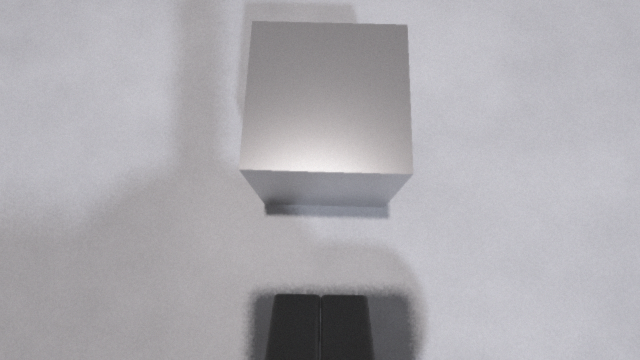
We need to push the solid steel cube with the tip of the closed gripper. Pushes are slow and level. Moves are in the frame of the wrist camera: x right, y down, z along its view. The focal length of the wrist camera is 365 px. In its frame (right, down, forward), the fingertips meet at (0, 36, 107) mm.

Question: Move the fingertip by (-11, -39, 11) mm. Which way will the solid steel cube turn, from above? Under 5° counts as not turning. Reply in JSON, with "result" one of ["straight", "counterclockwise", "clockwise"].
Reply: {"result": "clockwise"}

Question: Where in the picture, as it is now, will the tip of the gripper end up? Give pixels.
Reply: (285, 170)

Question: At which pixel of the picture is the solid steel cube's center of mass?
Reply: (326, 126)

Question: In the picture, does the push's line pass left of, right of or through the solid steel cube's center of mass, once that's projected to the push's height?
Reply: Left of it

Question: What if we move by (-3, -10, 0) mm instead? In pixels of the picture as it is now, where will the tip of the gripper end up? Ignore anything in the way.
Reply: (311, 268)
